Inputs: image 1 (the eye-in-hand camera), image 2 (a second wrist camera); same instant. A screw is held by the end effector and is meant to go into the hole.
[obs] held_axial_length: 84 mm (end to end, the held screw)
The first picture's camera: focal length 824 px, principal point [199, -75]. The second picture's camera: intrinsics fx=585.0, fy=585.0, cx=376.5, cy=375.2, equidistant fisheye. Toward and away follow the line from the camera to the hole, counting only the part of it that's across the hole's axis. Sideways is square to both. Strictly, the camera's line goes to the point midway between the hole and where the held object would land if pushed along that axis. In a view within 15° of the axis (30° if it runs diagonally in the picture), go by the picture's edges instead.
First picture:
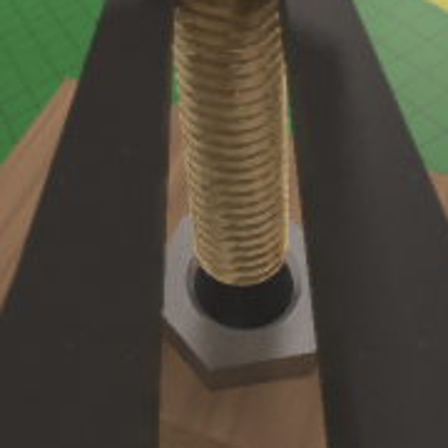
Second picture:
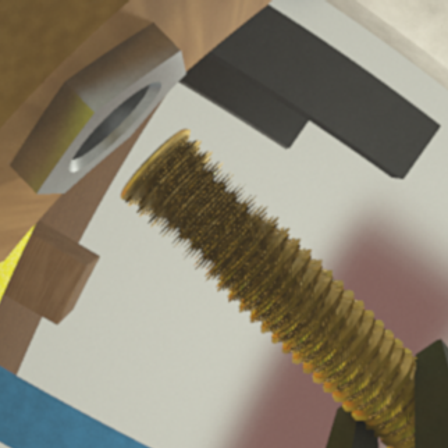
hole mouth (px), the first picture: [243, 278]
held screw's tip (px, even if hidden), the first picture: [241, 245]
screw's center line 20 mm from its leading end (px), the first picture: [236, 164]
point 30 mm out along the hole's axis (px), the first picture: [243, 157]
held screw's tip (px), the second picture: [152, 161]
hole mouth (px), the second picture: [115, 126]
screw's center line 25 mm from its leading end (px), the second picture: [260, 266]
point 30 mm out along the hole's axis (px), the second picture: [240, 255]
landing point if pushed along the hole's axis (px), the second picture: [116, 125]
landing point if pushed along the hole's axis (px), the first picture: [241, 277]

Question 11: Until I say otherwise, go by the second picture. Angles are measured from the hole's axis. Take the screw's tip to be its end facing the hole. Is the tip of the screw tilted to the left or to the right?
The tip is tilted to the left.

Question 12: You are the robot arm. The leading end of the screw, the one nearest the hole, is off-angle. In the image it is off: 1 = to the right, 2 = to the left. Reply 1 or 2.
2

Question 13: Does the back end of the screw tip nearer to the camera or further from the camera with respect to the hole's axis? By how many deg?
1 deg nearer
